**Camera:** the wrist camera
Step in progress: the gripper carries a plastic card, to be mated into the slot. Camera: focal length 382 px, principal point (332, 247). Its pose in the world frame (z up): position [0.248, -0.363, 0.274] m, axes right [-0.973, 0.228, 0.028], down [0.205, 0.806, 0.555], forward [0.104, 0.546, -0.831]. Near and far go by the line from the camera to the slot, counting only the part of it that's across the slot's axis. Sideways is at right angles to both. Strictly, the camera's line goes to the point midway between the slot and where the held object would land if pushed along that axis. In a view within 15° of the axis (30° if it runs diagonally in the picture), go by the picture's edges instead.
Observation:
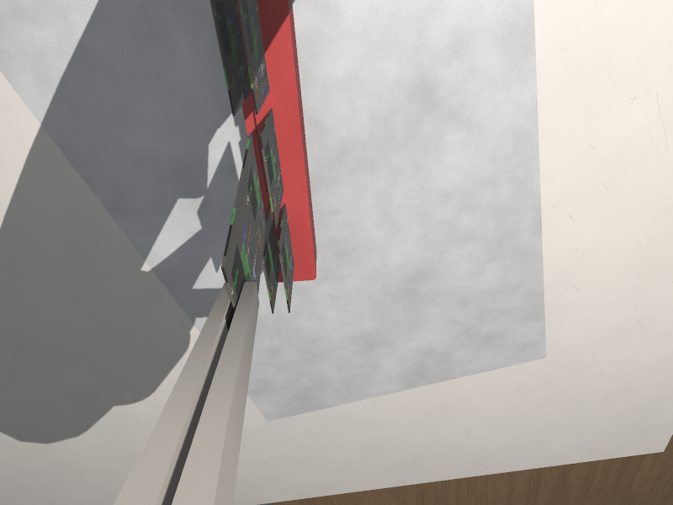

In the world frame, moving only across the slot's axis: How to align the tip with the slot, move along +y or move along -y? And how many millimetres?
3.6 mm +y
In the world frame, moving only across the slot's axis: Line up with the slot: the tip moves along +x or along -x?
+x
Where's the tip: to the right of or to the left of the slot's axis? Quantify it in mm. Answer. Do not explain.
4.1 mm right
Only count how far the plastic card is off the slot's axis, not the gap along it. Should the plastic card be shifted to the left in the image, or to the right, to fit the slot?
It should be shifted to the left.
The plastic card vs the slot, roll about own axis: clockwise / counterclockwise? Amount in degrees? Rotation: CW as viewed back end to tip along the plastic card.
3 deg clockwise
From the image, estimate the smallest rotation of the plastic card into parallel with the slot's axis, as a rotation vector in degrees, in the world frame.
[10, -1, 0]
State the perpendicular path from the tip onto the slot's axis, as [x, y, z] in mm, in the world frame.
[7.8, 3.6, 0.0]
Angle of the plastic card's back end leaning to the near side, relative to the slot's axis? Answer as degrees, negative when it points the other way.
-8
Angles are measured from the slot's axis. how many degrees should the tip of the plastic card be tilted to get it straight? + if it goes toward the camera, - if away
-8°
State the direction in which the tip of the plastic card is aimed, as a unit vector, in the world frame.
[-0.01, -0.17, -0.98]
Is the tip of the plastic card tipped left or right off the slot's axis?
Left
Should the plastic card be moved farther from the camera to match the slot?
Yes
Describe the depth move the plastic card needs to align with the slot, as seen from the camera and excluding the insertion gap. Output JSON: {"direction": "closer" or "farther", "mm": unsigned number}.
{"direction": "farther", "mm": 7.6}
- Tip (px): (258, 181)
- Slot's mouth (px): (260, 153)
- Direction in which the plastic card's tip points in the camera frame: [-0.06, -0.69, 0.72]
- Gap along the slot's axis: 56.2 mm
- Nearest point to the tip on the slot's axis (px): (246, 191)
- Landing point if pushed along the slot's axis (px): (270, 145)
